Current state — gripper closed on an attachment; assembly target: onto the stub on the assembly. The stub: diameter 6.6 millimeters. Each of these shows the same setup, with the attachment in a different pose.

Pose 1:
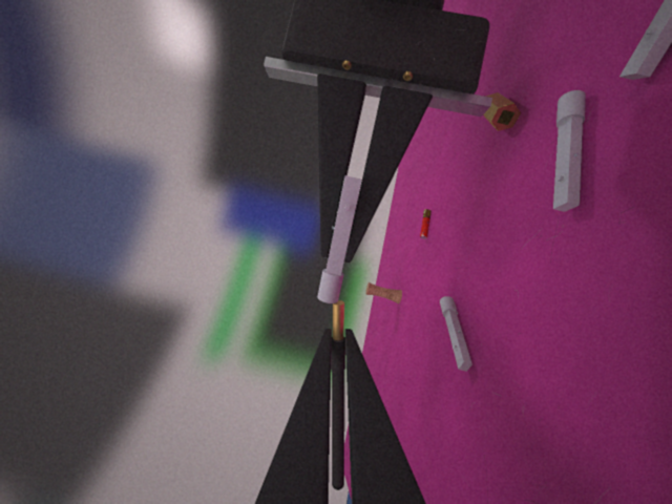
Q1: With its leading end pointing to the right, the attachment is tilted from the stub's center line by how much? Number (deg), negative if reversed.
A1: -11.5
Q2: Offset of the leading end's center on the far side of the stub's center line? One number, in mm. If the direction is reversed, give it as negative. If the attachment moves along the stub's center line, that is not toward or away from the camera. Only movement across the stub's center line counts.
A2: 2.3
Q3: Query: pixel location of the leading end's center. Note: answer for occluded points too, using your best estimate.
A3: (327, 299)
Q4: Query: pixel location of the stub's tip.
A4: (338, 302)
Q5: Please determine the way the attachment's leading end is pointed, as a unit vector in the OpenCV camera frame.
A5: [-0.20, 0.96, 0.20]

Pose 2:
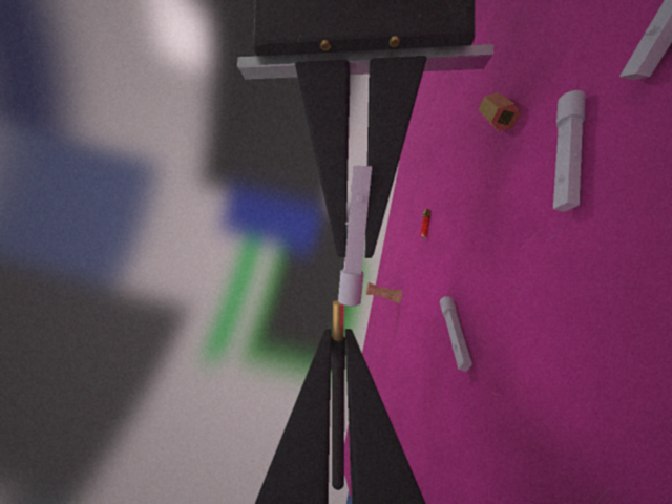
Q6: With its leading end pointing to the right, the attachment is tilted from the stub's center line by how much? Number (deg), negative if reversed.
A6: -4.6
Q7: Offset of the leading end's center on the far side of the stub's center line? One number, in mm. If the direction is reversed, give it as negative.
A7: -10.7
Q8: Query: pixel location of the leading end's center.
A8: (349, 302)
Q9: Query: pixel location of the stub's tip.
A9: (338, 302)
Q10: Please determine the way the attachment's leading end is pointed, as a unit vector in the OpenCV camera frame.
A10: [-0.08, 0.99, 0.14]

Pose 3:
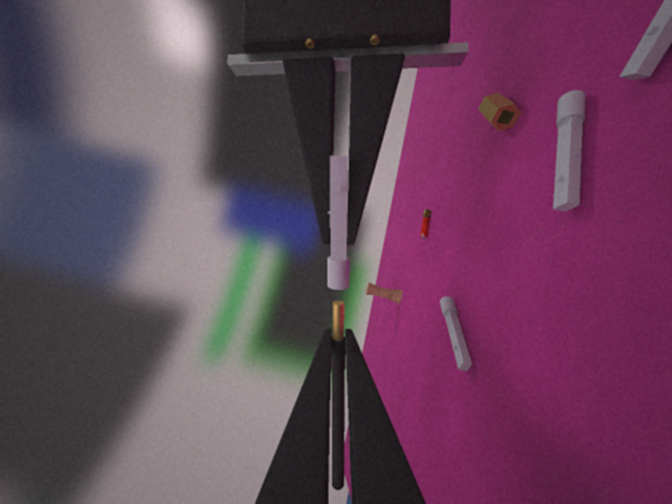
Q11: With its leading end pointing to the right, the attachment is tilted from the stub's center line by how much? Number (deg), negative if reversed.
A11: 0.0
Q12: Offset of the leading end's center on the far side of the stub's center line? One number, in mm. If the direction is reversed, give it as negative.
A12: 0.0
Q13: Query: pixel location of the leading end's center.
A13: (338, 286)
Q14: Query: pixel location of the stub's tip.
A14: (338, 302)
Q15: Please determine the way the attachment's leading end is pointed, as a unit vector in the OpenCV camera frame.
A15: [0.00, 0.98, 0.22]

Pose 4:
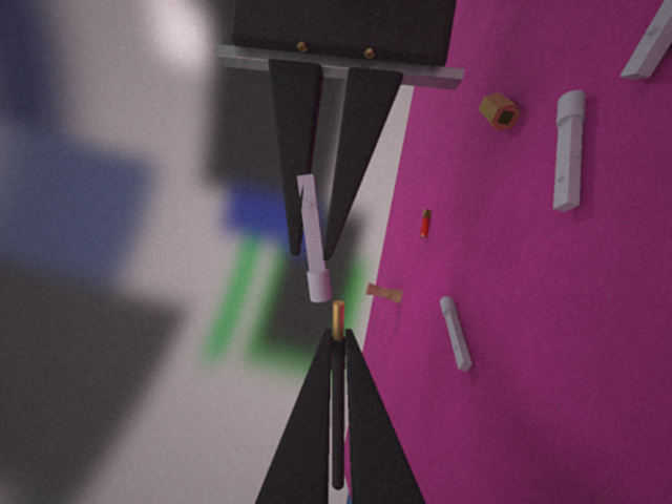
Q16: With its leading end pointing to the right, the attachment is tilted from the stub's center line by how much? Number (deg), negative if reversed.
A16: 6.5
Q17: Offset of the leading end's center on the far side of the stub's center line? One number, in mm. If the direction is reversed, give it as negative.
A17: 0.9
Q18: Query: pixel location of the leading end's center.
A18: (321, 299)
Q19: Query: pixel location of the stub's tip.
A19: (338, 302)
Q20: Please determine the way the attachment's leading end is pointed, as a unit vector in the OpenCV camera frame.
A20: [0.12, 0.99, 0.10]

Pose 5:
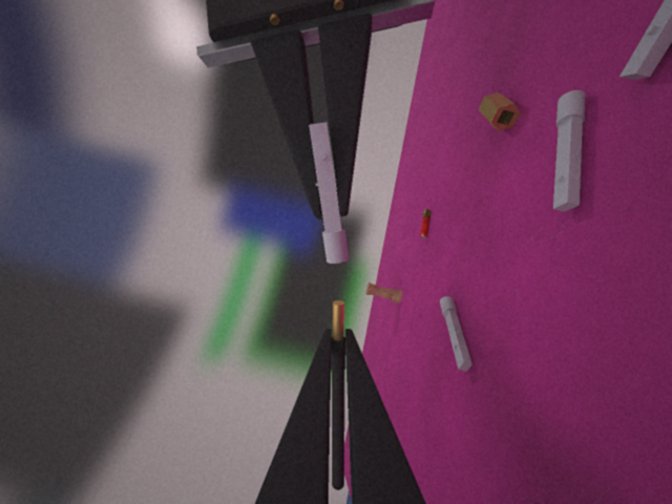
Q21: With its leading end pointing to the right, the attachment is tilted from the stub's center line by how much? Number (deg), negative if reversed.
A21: 8.1
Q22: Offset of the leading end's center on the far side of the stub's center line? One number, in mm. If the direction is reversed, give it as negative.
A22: -2.2
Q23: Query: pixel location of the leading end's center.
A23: (338, 260)
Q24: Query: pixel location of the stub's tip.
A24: (338, 302)
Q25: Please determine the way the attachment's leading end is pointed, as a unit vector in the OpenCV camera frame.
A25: [0.14, 0.97, 0.19]

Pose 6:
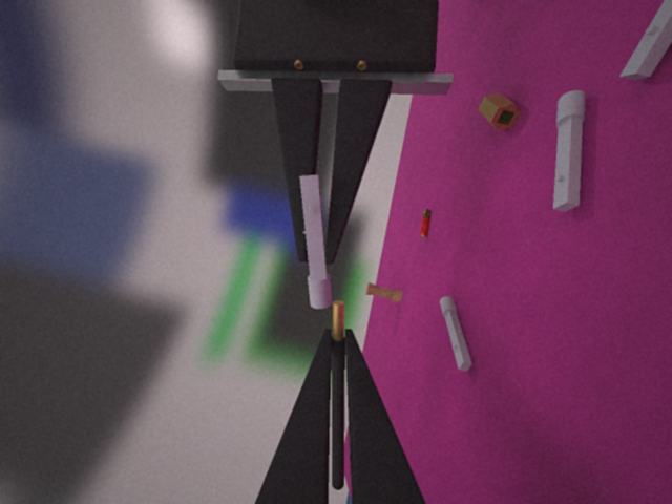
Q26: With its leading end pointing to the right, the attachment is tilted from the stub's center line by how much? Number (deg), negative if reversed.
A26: 4.1
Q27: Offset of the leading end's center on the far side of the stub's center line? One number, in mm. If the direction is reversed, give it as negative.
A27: -2.8
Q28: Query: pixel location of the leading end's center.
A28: (321, 303)
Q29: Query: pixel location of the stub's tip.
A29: (338, 302)
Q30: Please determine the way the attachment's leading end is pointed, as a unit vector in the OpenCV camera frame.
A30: [0.07, 0.96, 0.27]

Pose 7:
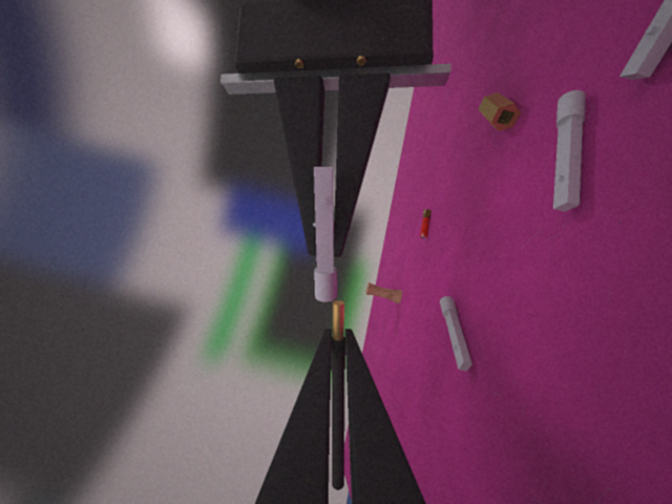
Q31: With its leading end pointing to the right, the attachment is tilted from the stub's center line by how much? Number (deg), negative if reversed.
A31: 0.5
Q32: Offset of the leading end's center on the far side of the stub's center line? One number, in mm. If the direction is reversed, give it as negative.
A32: -2.5
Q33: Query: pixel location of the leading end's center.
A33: (326, 296)
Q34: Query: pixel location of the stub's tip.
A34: (338, 302)
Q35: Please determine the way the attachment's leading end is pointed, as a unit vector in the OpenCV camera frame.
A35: [0.01, 0.95, 0.31]

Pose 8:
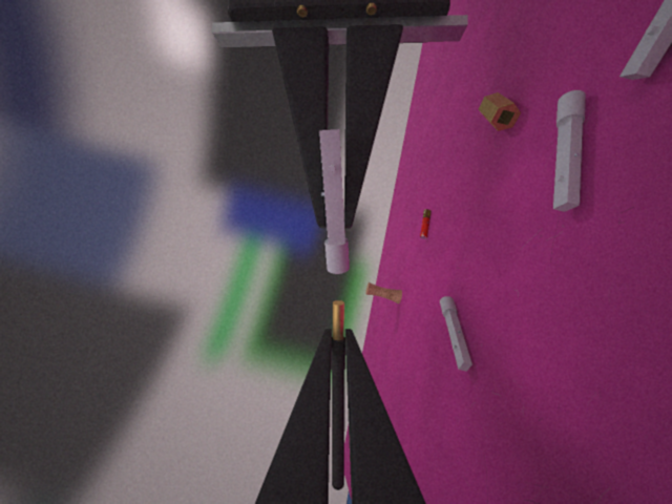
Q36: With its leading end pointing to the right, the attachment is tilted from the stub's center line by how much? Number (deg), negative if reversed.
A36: 3.4
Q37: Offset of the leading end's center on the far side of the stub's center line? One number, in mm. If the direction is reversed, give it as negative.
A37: -2.1
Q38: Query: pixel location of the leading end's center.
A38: (338, 268)
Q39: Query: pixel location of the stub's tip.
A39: (338, 302)
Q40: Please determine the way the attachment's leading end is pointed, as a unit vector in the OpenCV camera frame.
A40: [0.06, 0.91, 0.41]
